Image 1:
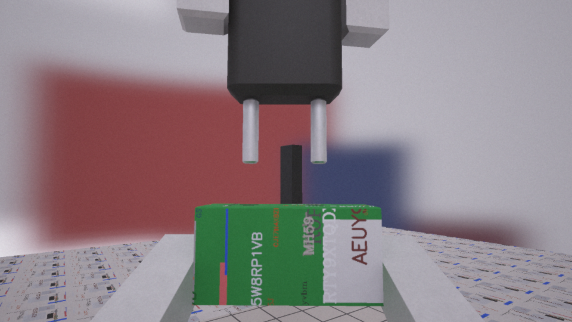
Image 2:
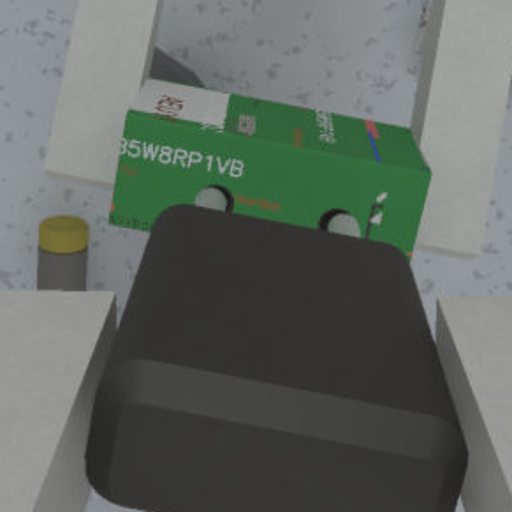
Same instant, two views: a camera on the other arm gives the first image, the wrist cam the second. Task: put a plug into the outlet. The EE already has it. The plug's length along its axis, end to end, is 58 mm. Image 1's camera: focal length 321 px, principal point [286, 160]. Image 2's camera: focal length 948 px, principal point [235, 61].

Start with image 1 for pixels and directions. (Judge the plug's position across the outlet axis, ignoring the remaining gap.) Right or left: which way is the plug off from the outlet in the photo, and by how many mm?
Right, 0.7 mm

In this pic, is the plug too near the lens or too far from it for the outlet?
Too near

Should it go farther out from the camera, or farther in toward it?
Farther out from the camera, 4.6 mm.
